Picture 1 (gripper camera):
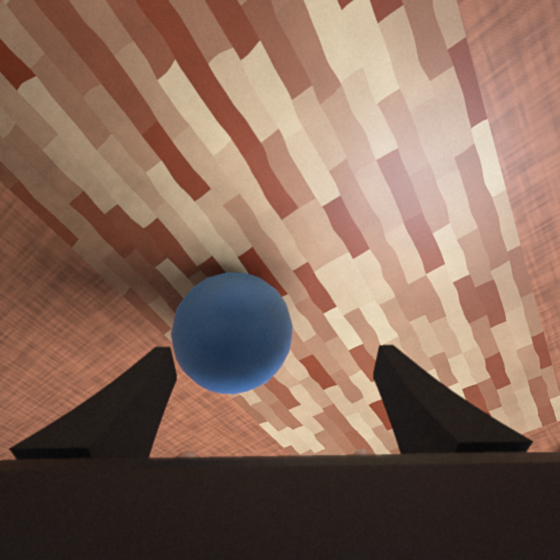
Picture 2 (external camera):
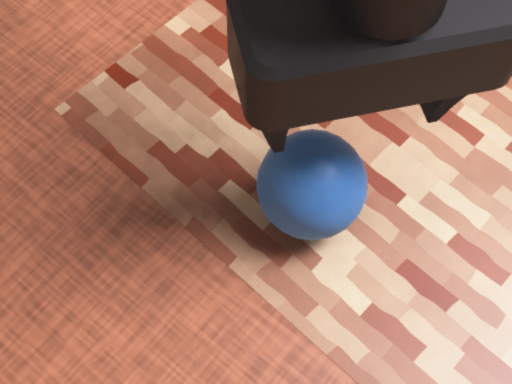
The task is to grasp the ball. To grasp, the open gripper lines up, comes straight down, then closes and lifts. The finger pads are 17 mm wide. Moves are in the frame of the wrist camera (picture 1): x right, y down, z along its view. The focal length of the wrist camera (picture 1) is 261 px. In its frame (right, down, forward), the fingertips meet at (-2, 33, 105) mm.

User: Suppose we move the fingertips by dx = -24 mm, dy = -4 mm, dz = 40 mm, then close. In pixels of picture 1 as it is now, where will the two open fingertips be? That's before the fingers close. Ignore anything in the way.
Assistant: (159, 332) and (305, 331)

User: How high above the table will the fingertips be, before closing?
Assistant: 32 mm

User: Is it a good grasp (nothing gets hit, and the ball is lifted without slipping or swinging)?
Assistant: Yes

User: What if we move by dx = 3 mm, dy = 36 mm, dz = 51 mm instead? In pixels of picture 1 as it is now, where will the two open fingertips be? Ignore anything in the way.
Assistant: (213, 395) and (349, 394)

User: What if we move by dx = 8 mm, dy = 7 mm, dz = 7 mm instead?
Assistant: (200, 373) and (388, 371)

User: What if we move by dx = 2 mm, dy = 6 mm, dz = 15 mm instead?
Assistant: (192, 365) and (368, 363)

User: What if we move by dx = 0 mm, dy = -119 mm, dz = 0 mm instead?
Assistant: (174, 64) and (375, 67)
